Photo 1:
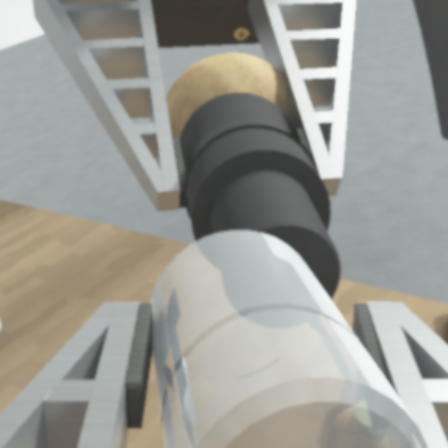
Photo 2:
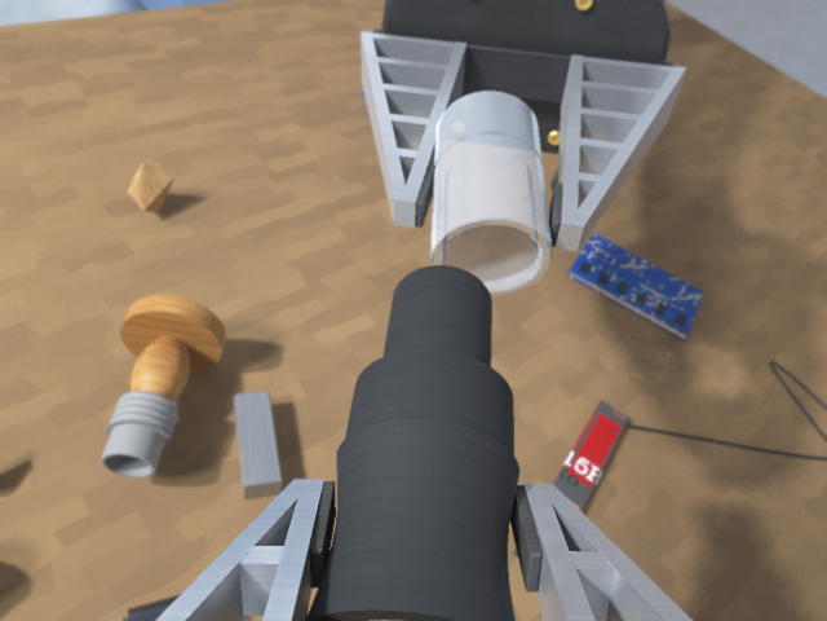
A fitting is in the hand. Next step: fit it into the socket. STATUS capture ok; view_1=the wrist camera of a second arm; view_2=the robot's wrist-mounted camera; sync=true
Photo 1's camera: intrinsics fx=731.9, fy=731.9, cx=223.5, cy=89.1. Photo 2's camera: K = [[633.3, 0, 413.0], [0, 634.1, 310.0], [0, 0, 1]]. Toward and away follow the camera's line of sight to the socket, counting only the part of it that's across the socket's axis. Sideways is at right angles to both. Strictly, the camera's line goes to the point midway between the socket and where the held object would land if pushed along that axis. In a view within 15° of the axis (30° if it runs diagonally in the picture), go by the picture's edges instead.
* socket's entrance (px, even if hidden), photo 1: x=234, y=311
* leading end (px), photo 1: x=283, y=277
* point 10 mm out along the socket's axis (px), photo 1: x=224, y=285
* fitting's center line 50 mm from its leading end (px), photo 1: x=246, y=173
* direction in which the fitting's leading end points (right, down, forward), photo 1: [0.10, 0.25, -0.96]
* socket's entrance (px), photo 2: x=491, y=260
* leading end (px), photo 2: x=442, y=299
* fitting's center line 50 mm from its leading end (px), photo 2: x=421, y=527
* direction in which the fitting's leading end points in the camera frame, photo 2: [0.10, -0.74, 0.67]
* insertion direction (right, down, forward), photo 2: [0.04, -0.81, 0.59]
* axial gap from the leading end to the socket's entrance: 11.3 mm
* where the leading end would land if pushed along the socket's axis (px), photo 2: x=443, y=259
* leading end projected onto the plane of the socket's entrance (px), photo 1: x=300, y=306
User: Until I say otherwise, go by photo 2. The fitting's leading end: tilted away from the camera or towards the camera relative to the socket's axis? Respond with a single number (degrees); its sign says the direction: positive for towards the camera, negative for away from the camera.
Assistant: -6
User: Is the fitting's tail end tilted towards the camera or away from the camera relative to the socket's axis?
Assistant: towards
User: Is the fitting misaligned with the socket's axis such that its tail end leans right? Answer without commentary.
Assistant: no
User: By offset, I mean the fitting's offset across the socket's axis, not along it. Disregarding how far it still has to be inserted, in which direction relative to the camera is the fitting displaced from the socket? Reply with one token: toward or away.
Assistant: toward
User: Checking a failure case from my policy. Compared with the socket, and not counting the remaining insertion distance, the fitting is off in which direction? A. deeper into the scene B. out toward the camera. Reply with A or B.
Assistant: B
